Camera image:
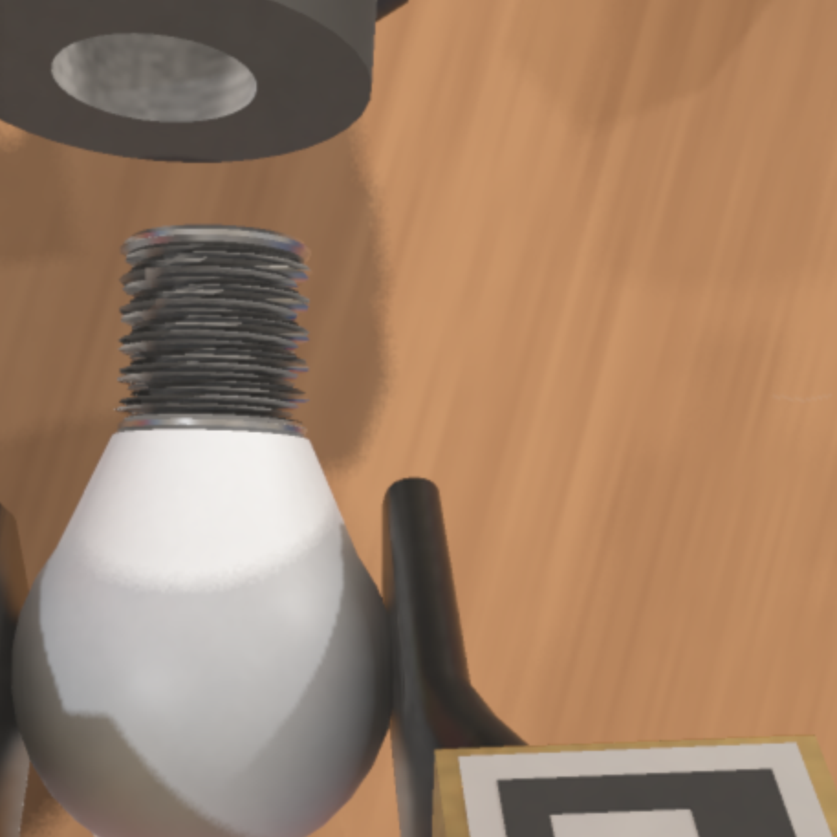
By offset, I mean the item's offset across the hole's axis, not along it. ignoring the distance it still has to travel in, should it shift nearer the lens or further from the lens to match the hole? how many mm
nearer the lens, 3 mm

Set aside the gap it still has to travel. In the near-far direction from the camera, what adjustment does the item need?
Move it nearer the camera.

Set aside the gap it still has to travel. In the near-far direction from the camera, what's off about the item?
It's too far from the camera.

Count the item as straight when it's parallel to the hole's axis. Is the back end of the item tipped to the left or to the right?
right

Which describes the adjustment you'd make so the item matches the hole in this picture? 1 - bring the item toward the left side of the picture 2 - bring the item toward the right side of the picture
1

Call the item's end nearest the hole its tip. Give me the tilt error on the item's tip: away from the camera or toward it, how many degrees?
Toward the camera, 6°
